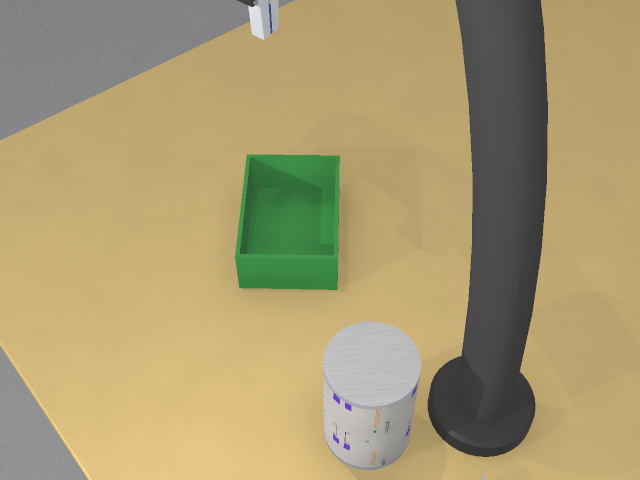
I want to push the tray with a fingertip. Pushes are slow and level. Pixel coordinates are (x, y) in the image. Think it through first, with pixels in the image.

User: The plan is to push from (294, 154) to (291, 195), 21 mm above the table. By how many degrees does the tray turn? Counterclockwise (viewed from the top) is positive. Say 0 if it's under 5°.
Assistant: Center of mass: (291, 224)
Looking along the push, its line passes 1 mm right of the center of mass.
That leaves almost no lever to turn it.
Answer: 0
